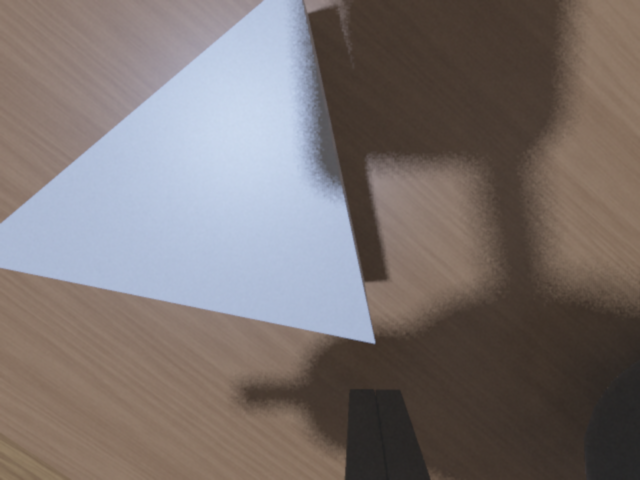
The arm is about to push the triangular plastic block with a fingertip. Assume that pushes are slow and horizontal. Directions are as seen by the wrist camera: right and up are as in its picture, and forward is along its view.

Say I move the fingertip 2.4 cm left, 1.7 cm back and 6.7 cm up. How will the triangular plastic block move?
It slides, and turns counterclockwise by about 40° (seen from above).
